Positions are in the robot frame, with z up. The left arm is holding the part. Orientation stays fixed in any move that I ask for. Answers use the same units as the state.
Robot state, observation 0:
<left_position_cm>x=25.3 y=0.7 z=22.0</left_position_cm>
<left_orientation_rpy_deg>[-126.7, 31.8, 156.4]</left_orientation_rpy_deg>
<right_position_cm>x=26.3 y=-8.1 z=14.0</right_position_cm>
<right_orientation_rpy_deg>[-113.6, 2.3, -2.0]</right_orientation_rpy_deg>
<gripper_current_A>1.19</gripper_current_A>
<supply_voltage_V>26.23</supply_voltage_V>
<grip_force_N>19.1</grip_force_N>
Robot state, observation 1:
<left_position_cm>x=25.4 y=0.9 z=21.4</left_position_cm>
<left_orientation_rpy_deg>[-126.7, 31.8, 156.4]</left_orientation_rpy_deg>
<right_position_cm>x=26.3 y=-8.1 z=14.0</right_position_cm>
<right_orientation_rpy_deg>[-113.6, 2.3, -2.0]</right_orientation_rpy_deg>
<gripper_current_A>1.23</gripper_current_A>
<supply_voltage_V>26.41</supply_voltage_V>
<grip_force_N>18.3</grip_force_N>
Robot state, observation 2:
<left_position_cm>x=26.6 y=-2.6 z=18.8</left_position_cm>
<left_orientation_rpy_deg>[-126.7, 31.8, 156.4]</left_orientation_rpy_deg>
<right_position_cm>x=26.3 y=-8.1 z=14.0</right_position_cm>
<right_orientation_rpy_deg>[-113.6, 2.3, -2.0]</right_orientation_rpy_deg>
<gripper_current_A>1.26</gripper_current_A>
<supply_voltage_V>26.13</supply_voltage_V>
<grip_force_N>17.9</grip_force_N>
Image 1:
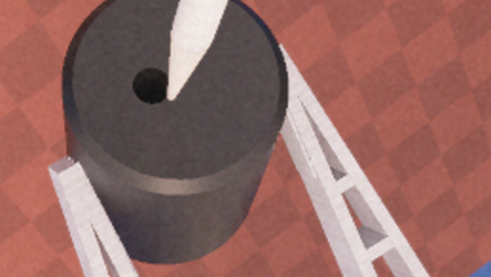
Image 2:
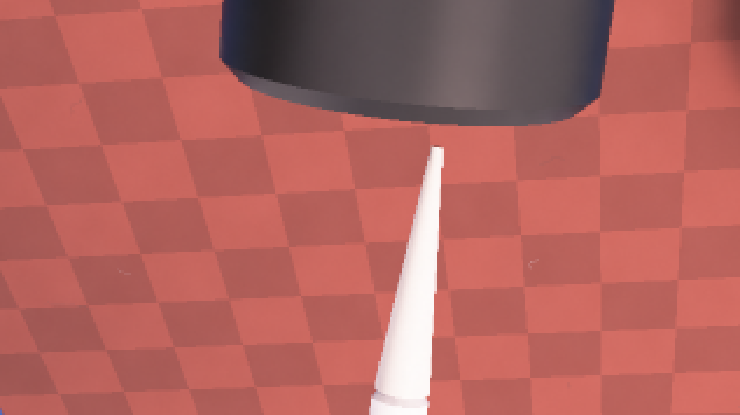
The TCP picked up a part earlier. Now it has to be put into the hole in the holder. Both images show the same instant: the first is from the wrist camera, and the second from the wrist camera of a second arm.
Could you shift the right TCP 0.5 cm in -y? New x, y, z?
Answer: x=26.3 y=-8.6 z=14.0
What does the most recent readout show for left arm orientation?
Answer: [-126.7, 31.8, 156.4]
